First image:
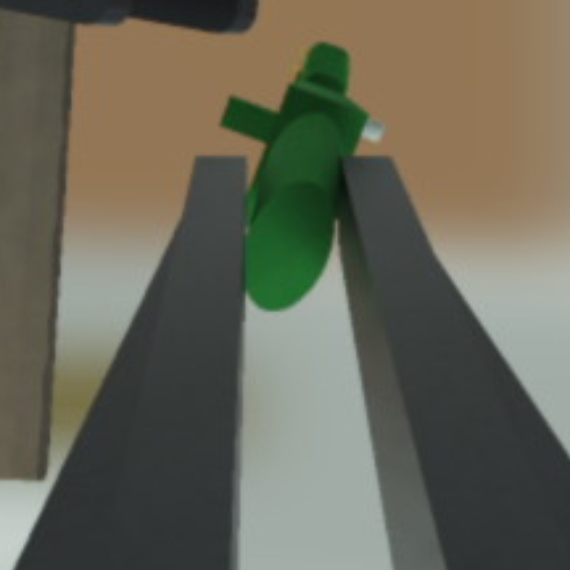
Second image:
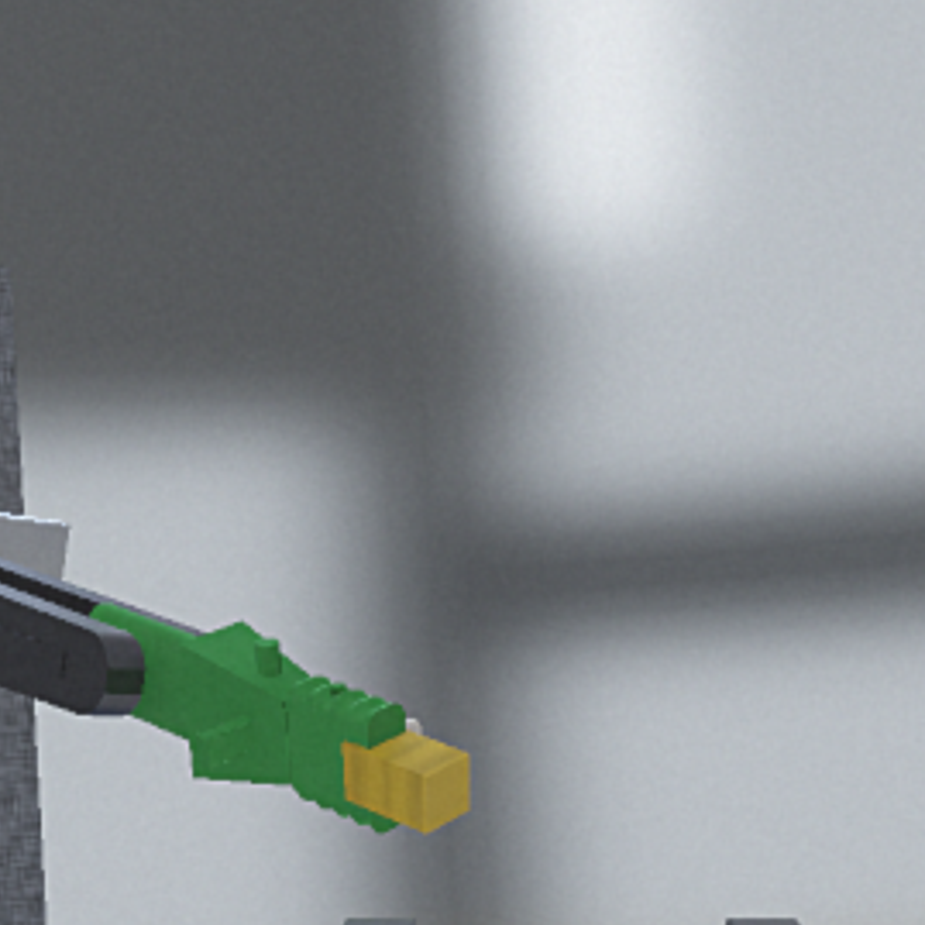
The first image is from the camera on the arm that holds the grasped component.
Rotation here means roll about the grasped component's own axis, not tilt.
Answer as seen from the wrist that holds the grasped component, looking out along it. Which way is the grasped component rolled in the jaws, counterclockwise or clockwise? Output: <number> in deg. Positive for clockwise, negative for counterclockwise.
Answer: 20

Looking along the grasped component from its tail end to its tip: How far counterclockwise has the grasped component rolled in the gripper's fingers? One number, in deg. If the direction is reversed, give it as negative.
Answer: -20

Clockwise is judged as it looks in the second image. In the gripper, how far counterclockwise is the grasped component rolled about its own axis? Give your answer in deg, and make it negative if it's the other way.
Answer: 20
